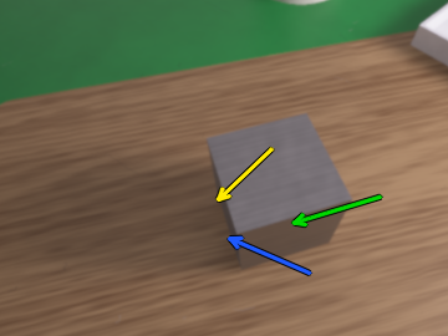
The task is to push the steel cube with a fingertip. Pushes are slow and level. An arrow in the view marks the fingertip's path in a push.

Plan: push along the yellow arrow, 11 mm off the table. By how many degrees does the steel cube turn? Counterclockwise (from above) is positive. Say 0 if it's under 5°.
22
